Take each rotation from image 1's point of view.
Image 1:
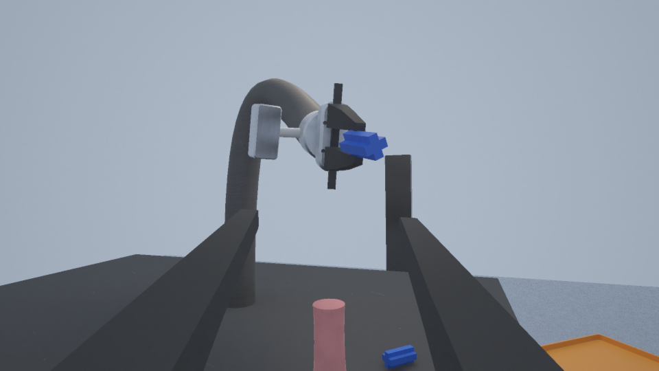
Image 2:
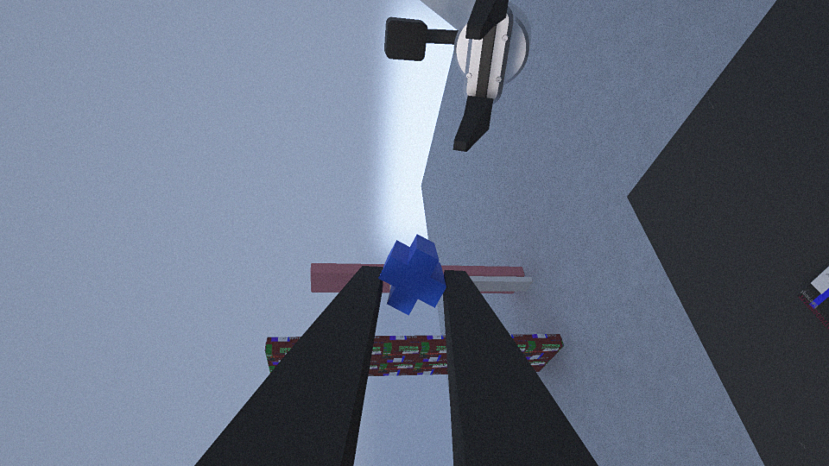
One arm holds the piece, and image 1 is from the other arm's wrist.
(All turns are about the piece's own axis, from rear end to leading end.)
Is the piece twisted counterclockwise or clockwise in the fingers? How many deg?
Counterclockwise, 25.3°
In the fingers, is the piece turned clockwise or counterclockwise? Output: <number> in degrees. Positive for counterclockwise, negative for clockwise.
+25.3
